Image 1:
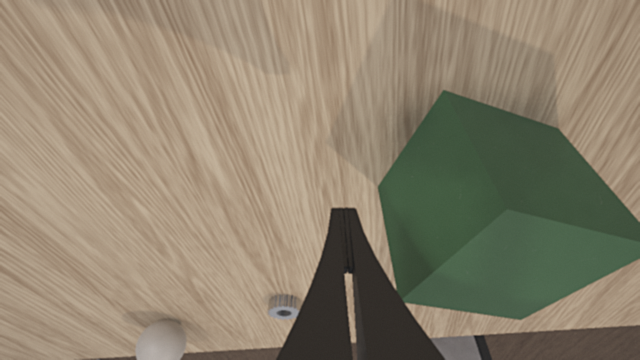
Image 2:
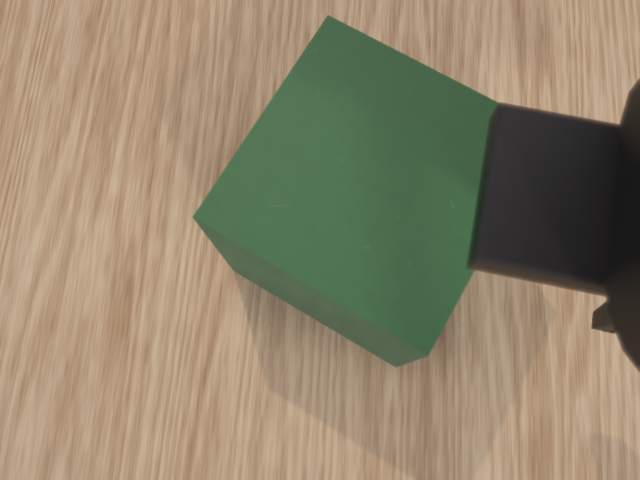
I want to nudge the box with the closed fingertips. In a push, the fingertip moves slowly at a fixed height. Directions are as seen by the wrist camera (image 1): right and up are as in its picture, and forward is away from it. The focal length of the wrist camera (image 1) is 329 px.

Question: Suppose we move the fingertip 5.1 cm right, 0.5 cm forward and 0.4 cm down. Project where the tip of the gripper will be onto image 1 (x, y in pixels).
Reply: (474, 220)

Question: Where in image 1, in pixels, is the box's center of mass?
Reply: (483, 209)

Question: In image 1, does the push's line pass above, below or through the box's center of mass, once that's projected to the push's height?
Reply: Above it

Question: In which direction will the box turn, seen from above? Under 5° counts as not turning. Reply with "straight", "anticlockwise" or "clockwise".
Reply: clockwise
